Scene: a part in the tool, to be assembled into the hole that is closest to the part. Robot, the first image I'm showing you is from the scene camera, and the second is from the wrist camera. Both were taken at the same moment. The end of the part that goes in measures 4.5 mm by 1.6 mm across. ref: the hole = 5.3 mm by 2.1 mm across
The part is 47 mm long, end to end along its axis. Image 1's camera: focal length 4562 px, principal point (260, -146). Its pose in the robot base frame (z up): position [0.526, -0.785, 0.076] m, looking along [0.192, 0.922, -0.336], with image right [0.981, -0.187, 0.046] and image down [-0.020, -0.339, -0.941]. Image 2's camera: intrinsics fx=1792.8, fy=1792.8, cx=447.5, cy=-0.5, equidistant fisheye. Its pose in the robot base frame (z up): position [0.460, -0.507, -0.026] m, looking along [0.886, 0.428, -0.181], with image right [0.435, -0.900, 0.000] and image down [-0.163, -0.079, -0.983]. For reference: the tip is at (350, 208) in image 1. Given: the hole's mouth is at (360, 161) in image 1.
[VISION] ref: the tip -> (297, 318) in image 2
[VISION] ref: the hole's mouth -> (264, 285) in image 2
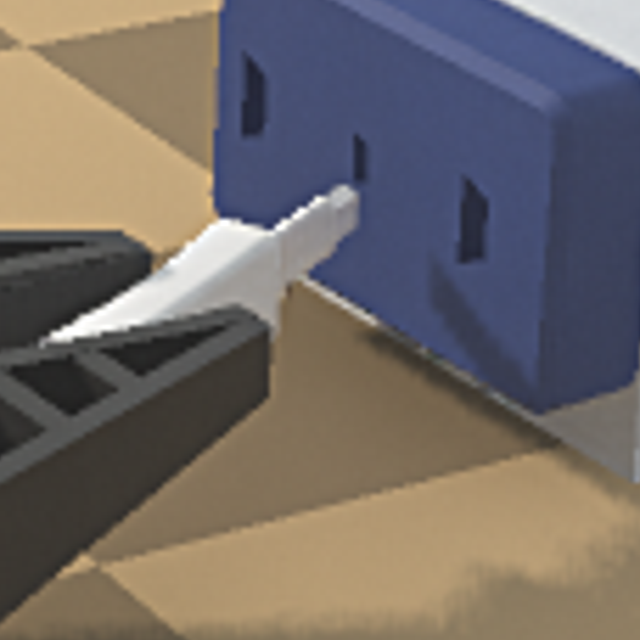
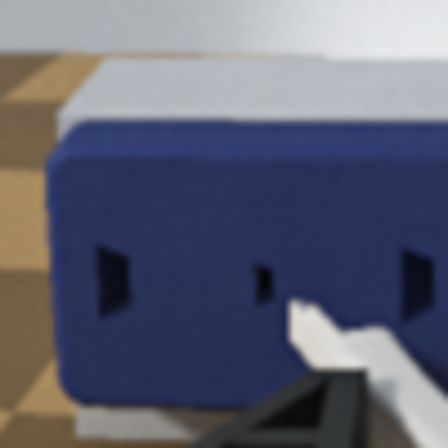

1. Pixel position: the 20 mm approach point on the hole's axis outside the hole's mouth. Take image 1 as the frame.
(183, 207)
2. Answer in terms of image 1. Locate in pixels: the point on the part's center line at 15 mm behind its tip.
(266, 267)
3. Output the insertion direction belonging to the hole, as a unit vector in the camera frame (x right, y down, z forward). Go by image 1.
[0.80, -0.17, 0.57]
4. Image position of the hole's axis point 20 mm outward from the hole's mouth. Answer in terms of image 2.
(244, 353)
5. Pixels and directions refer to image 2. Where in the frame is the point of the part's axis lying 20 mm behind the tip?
(363, 389)
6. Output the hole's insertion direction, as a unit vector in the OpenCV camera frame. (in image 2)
[0.00, -0.18, 0.98]
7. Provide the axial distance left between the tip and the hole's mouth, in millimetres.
4
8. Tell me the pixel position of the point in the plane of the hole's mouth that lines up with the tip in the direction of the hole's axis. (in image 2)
(300, 305)
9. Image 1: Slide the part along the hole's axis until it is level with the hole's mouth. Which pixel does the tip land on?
(385, 198)
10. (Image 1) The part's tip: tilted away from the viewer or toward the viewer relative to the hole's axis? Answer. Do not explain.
away
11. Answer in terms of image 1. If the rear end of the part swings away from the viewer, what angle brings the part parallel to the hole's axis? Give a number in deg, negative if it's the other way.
19.7
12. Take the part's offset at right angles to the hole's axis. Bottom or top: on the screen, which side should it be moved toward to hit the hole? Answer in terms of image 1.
top
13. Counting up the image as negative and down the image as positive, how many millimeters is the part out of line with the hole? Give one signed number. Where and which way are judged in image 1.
+4 mm
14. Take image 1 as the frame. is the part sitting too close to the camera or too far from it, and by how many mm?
too close to the camera, 2 mm
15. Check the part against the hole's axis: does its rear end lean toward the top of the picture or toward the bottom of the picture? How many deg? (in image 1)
11.9° down
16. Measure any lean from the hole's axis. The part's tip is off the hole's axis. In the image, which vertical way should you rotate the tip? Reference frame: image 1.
Down
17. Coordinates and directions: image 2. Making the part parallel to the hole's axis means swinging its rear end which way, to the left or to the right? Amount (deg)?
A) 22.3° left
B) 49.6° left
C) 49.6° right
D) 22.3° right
A
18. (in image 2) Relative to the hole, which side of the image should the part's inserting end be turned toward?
Right
